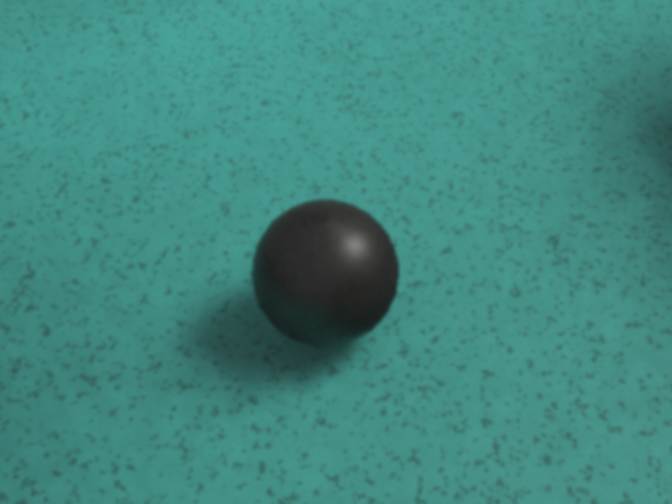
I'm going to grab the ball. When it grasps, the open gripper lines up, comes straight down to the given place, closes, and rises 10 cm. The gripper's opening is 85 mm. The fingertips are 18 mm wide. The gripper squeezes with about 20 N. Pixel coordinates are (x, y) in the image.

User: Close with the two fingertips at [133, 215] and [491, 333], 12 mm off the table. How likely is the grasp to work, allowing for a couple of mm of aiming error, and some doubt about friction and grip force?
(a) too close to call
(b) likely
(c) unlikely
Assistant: b
